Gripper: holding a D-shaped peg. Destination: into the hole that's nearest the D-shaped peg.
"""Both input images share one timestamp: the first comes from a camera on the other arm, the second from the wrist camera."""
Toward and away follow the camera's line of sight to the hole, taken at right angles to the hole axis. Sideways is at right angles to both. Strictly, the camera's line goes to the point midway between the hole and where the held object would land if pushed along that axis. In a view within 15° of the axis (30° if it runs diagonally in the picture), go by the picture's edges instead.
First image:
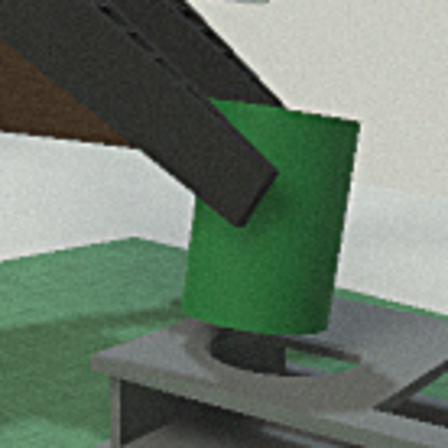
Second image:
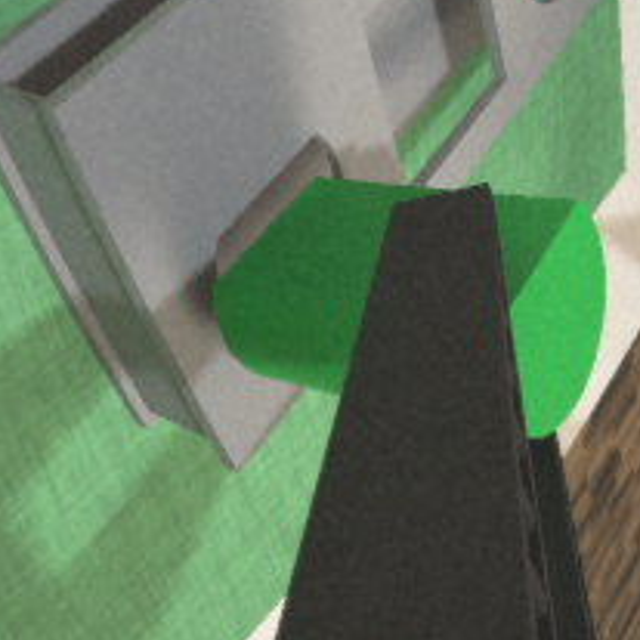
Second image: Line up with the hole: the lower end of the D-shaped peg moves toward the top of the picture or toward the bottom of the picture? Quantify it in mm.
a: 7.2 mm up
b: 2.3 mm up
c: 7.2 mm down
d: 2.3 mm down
a

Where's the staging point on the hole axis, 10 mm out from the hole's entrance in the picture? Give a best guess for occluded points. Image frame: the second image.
(338, 243)

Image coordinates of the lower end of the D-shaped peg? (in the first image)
(254, 316)

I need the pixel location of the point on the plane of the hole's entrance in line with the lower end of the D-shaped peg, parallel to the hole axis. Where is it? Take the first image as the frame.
(253, 341)

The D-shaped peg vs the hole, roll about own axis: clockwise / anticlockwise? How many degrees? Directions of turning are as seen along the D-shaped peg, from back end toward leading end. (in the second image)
Clockwise, 2.9°

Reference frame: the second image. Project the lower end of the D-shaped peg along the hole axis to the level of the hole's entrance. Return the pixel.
(259, 265)

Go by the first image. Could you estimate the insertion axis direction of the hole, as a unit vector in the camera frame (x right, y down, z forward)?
[-0.08, 0.94, 0.32]

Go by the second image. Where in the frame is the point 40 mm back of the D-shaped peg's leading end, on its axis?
(511, 311)

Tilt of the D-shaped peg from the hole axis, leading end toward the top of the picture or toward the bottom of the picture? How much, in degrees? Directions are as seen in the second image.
Down, 5.9°

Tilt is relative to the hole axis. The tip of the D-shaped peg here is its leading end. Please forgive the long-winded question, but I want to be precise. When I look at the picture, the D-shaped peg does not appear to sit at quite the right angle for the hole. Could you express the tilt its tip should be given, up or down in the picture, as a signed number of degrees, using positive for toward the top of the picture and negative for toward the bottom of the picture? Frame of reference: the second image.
+5.9°

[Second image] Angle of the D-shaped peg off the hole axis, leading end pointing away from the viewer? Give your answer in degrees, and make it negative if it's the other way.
4.8

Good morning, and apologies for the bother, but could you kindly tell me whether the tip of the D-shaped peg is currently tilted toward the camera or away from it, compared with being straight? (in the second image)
Away

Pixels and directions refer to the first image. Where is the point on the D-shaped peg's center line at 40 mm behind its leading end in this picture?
(280, 140)

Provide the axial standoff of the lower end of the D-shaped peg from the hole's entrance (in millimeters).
5.9 mm

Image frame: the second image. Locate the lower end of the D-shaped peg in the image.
(288, 274)

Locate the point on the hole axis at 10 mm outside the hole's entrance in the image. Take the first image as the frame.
(289, 306)

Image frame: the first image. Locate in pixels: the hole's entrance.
(287, 349)

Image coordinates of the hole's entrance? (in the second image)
(289, 229)

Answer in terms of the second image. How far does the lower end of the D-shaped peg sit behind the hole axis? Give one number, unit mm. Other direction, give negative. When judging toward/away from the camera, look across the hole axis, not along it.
-5.1

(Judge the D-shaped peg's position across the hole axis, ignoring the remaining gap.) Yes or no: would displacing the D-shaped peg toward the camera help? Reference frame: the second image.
No
